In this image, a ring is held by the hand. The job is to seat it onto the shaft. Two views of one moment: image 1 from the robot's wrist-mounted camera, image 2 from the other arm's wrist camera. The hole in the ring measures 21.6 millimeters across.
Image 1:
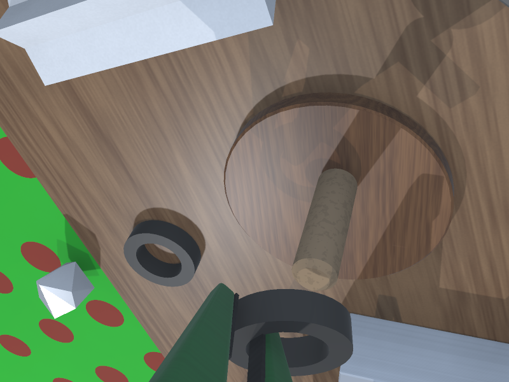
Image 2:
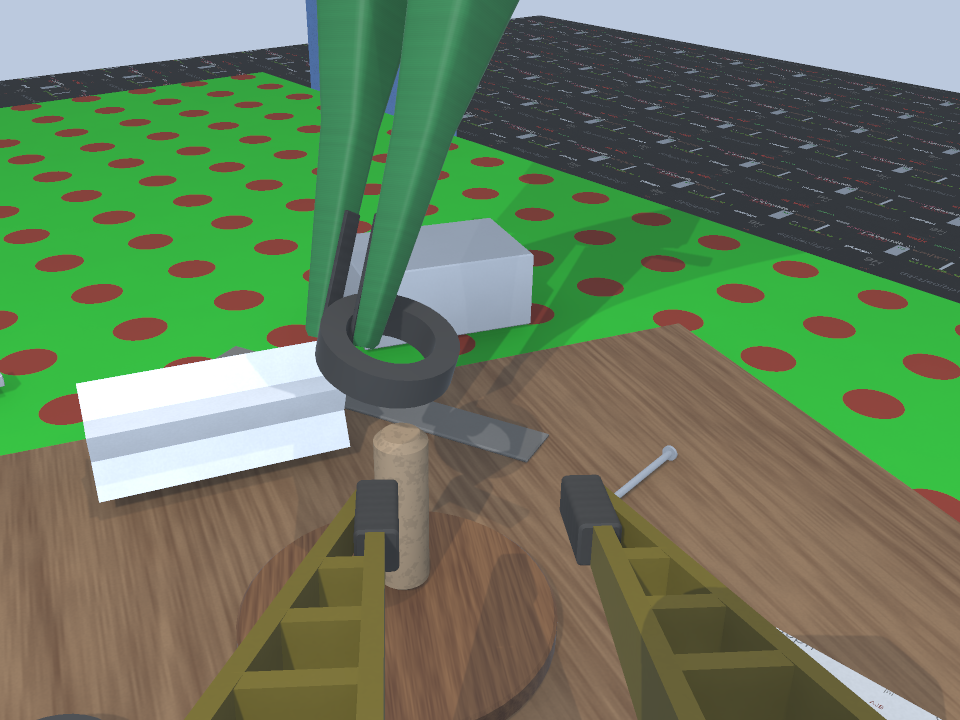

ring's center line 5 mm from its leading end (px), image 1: [287, 337]
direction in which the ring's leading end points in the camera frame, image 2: [-0.25, 0.77, 0.59]
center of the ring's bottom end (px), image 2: [384, 362]
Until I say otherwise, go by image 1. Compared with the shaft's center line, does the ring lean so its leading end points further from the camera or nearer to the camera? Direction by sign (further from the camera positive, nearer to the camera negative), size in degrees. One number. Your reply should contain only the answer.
-8
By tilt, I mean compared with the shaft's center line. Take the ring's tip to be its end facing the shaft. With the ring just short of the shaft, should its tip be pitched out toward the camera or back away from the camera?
Back away from the camera
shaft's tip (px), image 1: [313, 279]
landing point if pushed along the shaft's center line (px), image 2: [386, 426]
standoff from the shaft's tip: 18 mm
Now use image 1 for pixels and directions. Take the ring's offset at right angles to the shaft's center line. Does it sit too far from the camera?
No.
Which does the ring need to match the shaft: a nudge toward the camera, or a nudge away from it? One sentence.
It needs a nudge away from the camera.
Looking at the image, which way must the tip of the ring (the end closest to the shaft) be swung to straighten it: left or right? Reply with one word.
right
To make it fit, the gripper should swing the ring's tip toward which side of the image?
Right
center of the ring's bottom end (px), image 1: [287, 319]
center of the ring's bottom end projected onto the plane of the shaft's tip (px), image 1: [301, 269]
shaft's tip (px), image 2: [400, 433]
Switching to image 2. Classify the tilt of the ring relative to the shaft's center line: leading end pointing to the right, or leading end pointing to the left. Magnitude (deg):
left, 12°
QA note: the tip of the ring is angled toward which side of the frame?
Left
